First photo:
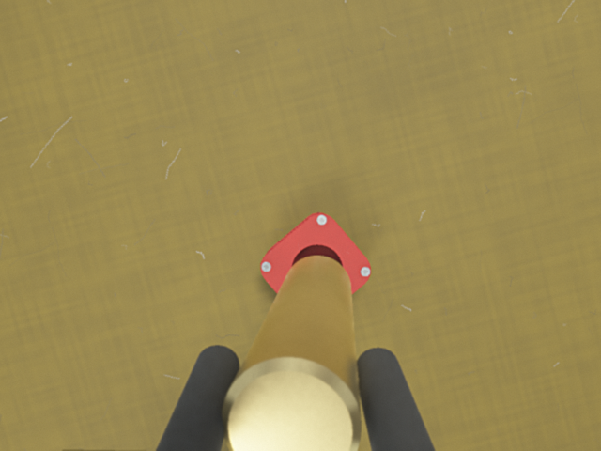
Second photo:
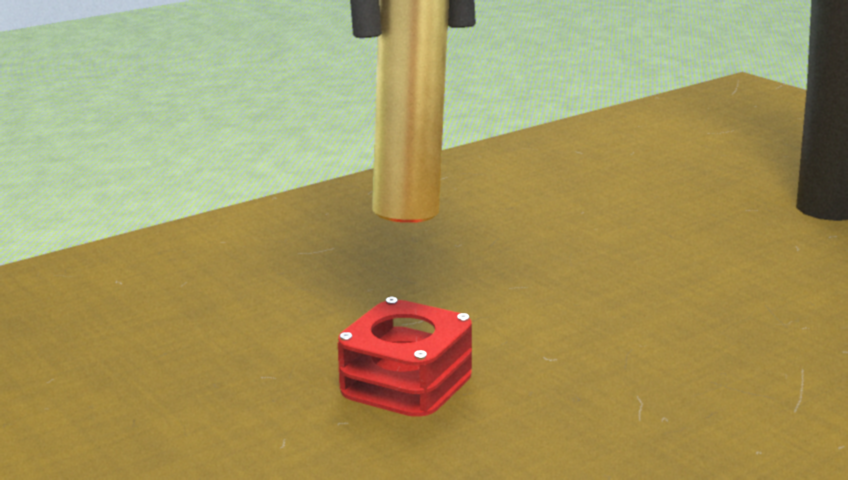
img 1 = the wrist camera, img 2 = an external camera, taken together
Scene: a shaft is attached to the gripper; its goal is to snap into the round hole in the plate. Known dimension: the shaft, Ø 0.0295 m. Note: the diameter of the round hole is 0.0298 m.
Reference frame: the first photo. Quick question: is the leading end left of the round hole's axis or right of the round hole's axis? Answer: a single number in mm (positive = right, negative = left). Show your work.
Leading end at (317, 287), round hole at (317, 270)
Gap along the axis ≈ 56.5 mm
Pushed straight in, it lands at (313, 268)
Its miss has a component of 3.4 px left
Scale that way ≈ 1.76 px/mm
Offset = 3.4 / 1.76 = 1.9 mm
Answer: -1.9
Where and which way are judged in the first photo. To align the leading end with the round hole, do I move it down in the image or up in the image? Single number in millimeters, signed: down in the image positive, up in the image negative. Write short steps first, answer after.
Leading end at (317, 287), round hole at (317, 270)
Gap along the axis ≈ 56.5 mm
Pushed straight in, it lands at (313, 268)
Its miss has a component of 2.1 px up in the image
Scale that way ≈ 1.75 px/mm
Offset = 2.1 / 1.75 = 1.2 mm
Answer: +1.2
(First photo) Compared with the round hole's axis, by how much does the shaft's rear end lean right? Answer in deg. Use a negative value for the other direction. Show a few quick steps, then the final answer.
Leading end at (317, 287)
50 mm back along its center line: (309, 326)
If it were straight, that would be at (323, 315)
The difference has a component of 13.5 px left
At about 2.99 px/mm, that's 13.5 / 2.99 = 4.5 mm
Its rear end leans asin(4.5 / 50) = 5° that way, so its leading end points right
Answer: -5
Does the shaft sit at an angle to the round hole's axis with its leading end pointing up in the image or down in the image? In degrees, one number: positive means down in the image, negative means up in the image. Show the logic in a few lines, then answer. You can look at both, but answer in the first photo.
Leading end at (317, 287)
50 mm back along its center line: (309, 326)
If it were straight, that would be at (323, 315)
The difference has a component of 11.7 px down in the image
At about 2.95 px/mm, that's 11.7 / 2.95 = 4.0 mm
Its rear end leans asin(4.0 / 50) = 5° that way, so its leading end points up in the image
Answer: -5
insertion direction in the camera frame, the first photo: [0.00, -0.05, 1.00]
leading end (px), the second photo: (405, 214)
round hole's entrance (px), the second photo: (403, 328)
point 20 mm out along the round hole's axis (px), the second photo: (402, 288)
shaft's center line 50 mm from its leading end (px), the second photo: (409, 102)
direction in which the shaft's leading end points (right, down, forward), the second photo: [-0.04, 0.95, 0.30]
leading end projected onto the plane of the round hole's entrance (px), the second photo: (407, 328)
